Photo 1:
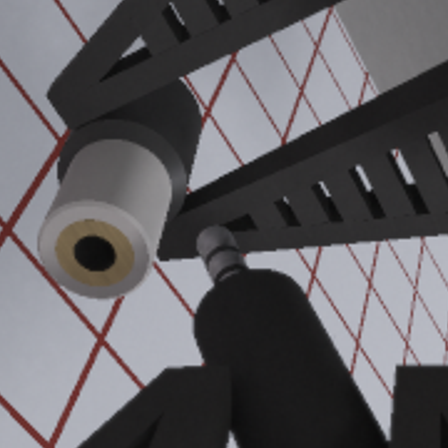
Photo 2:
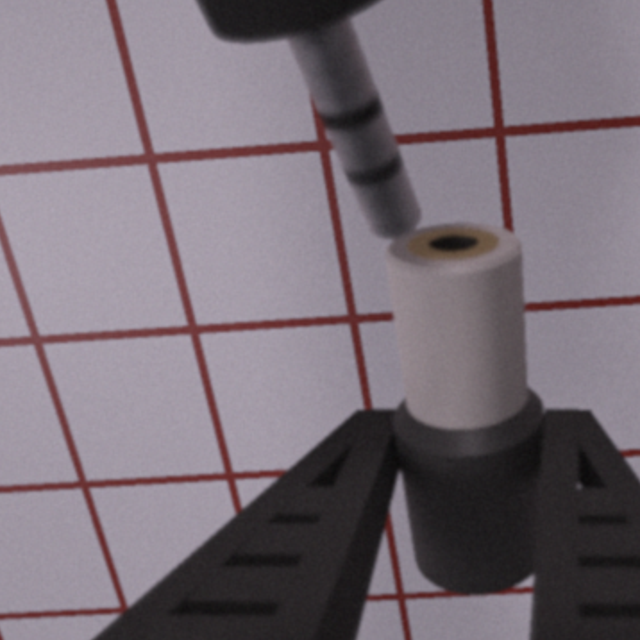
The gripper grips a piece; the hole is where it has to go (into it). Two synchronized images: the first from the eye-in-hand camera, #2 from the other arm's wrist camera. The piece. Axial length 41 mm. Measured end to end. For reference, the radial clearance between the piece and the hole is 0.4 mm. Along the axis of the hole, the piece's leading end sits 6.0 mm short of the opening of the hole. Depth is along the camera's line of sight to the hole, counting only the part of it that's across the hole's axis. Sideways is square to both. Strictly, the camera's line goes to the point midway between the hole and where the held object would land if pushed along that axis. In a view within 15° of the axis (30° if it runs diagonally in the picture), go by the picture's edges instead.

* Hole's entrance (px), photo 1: [95, 253]
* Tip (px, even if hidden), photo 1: [213, 239]
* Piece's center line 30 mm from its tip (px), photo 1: [308, 438]
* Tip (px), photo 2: [398, 228]
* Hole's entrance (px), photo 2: [453, 243]
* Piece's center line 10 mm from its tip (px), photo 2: [337, 75]
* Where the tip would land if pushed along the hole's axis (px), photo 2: [409, 312]
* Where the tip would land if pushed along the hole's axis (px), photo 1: [219, 209]

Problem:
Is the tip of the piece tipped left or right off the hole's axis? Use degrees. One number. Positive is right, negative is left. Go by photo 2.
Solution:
12

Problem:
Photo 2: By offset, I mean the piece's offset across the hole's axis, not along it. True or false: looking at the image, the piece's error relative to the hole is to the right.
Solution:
False

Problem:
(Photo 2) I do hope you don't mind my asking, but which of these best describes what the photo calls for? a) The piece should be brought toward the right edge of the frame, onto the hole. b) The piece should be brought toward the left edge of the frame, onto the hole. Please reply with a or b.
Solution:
a

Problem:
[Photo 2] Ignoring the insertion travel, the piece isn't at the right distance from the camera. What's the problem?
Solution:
It's too close to the camera.

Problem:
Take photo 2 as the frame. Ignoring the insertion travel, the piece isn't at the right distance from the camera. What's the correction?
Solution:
Move it farther from the camera.

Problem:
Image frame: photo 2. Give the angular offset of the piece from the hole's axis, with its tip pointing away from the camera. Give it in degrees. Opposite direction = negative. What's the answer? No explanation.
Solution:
14

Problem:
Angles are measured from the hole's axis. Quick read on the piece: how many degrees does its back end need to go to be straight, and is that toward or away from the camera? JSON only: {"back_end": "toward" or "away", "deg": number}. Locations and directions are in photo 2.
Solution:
{"back_end": "away", "deg": 14}
